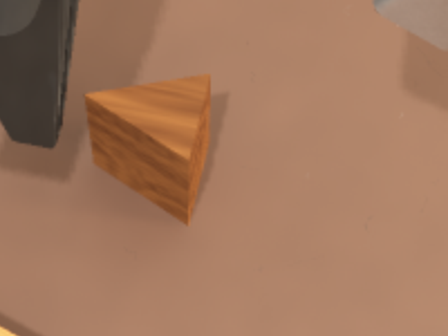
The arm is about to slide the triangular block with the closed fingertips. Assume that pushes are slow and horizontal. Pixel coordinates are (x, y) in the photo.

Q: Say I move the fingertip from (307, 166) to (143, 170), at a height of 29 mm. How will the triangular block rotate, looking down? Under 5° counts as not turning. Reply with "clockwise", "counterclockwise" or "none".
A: clockwise

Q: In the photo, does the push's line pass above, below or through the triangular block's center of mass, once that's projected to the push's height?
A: Below it

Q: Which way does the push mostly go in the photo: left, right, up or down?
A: left
